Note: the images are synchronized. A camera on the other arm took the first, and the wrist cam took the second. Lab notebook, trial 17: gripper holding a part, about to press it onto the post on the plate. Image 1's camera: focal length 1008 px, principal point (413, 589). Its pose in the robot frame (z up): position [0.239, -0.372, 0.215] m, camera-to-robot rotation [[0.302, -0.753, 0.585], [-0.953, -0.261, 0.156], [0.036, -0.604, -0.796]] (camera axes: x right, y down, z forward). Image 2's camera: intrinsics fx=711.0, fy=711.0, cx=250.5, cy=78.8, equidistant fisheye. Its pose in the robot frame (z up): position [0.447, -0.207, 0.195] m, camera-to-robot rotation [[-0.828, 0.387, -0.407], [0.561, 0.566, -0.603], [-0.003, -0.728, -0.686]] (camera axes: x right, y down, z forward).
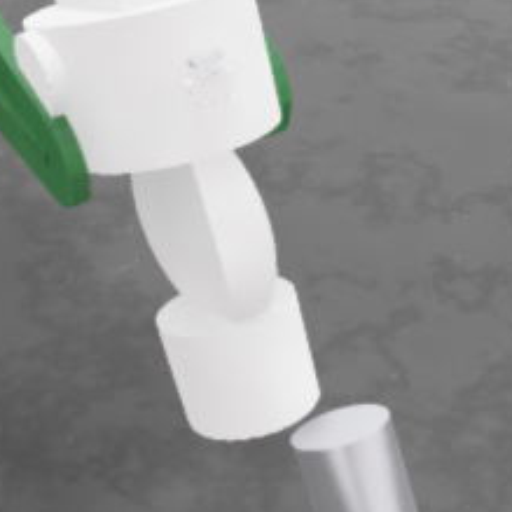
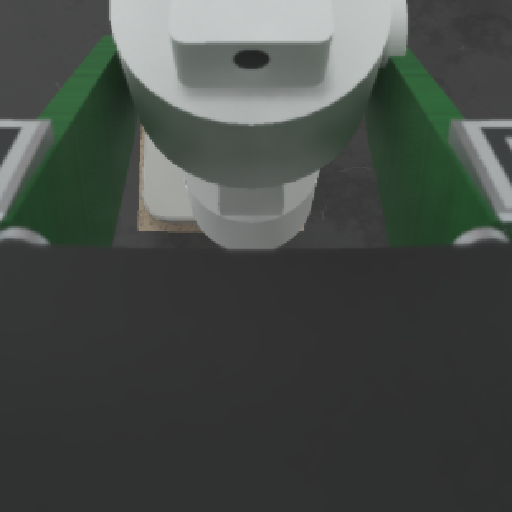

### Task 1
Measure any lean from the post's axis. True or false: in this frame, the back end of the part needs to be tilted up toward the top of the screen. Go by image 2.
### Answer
False
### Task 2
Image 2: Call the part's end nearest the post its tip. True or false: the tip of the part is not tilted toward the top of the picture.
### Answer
True
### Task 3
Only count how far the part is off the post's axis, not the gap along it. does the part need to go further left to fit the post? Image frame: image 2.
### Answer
yes
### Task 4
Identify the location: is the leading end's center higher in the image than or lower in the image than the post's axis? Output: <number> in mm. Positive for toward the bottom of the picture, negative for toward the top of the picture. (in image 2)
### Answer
22.6
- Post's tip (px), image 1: (340, 426)
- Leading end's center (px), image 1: (254, 405)
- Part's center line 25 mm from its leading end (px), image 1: (223, 298)
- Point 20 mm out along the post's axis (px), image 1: (311, 335)
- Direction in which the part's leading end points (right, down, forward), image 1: [0.15, 0.77, 0.62]
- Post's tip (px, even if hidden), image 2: (220, 109)
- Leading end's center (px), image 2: (250, 194)
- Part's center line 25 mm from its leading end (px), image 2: (250, 153)
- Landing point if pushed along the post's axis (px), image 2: (250, 197)
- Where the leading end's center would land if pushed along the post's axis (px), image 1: (260, 423)
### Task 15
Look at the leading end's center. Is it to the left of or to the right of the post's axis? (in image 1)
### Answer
Left
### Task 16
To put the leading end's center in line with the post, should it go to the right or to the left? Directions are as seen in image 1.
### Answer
Right
